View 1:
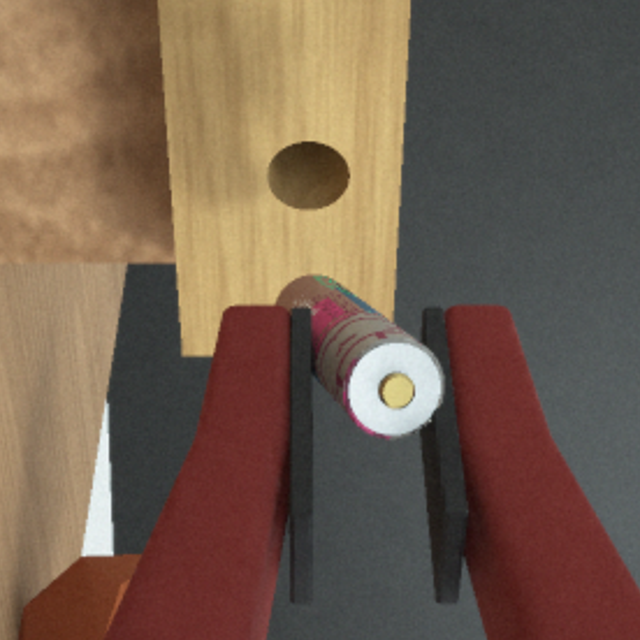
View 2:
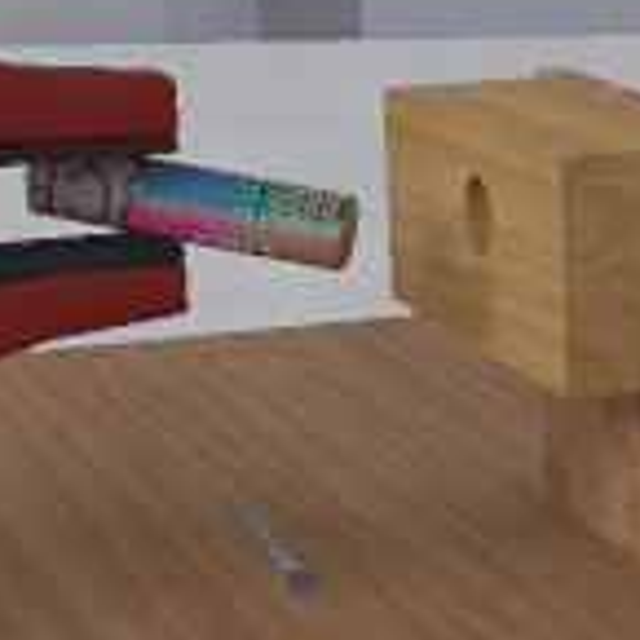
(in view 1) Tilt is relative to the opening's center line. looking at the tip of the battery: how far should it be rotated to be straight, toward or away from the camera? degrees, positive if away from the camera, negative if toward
-30°
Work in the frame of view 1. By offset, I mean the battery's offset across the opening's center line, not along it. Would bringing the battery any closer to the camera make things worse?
No
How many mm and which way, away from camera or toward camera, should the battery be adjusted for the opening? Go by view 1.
7.3 mm toward the camera.
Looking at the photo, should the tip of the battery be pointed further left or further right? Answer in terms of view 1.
It should be pointed further right.
